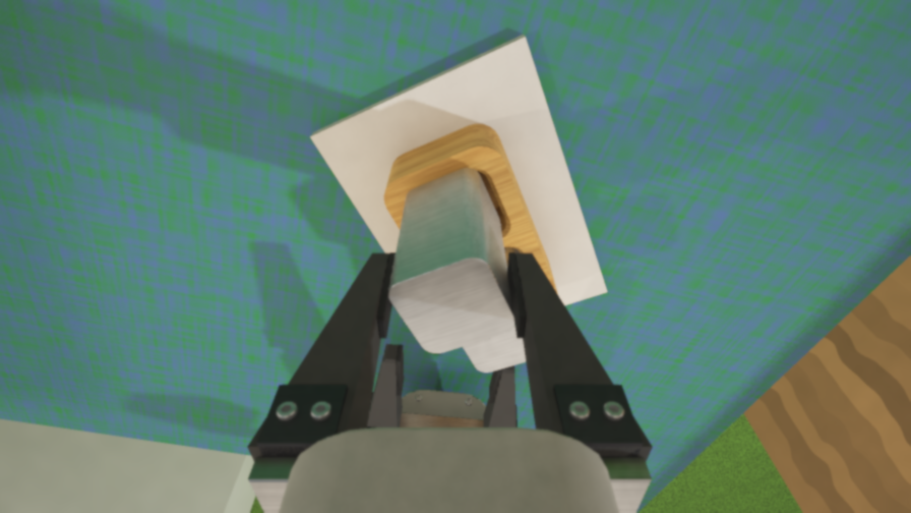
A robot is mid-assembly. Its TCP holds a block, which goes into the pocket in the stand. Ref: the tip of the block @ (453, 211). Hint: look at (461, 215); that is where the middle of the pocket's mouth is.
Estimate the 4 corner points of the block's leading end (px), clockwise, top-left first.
(401, 193), (474, 163), (503, 227), (435, 253)
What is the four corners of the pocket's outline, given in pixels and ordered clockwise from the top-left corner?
(409, 198), (482, 168), (510, 232), (442, 256)
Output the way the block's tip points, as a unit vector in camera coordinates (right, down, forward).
[0.00, -0.58, 0.81]
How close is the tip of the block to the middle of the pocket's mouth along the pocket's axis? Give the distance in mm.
4 mm
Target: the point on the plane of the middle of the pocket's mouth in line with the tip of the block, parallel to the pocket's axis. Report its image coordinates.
(453, 207)
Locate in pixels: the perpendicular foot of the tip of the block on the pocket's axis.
(461, 219)
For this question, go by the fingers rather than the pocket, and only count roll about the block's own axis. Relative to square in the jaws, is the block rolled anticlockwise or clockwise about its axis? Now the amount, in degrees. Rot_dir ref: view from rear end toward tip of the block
24° anticlockwise
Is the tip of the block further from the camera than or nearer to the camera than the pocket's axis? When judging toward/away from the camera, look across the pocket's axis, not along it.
nearer
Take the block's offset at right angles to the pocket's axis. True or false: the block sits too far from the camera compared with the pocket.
False
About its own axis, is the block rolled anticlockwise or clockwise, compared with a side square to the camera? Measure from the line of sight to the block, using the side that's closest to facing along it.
anticlockwise
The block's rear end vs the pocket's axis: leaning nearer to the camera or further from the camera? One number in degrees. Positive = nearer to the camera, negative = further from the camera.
0
